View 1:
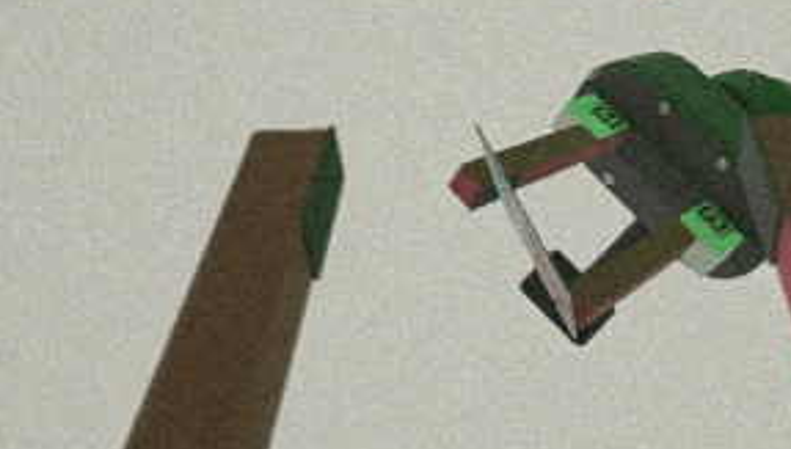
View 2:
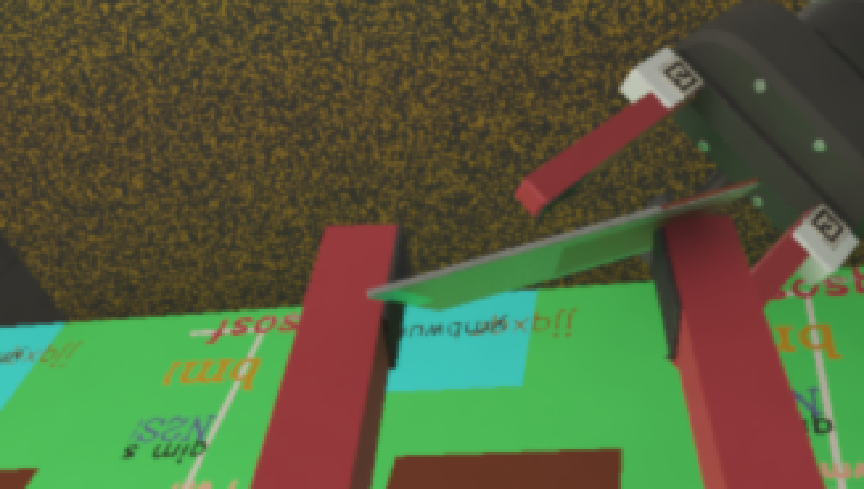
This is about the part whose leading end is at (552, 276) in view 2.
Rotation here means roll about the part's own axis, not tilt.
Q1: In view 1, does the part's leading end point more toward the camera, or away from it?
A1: Toward

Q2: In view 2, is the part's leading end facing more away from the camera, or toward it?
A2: Away

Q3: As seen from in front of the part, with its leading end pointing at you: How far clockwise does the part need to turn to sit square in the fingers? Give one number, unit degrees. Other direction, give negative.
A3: -14.6

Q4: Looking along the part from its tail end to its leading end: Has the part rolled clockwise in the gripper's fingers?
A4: No
